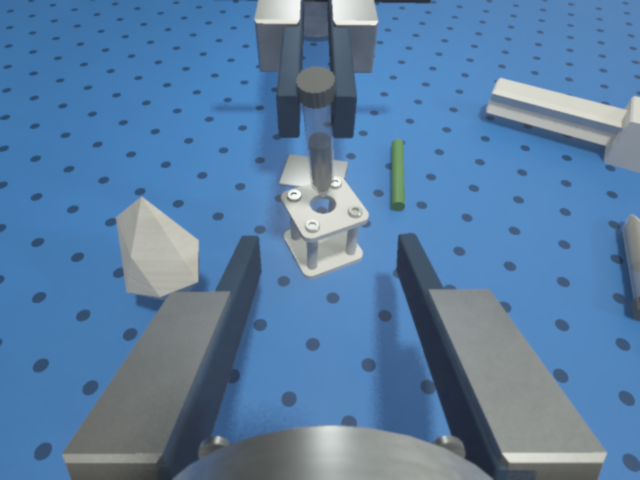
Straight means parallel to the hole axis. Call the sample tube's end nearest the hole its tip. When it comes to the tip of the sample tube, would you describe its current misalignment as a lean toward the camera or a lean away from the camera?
Away
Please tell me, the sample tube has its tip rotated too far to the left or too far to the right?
Too far to the right.
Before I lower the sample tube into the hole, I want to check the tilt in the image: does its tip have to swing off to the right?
No
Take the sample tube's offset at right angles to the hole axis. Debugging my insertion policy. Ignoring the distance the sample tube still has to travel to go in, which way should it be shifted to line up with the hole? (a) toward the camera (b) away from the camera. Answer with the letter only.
a
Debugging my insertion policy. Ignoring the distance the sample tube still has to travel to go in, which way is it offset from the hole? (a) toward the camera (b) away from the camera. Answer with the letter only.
b
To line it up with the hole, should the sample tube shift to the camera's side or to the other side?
the camera's side
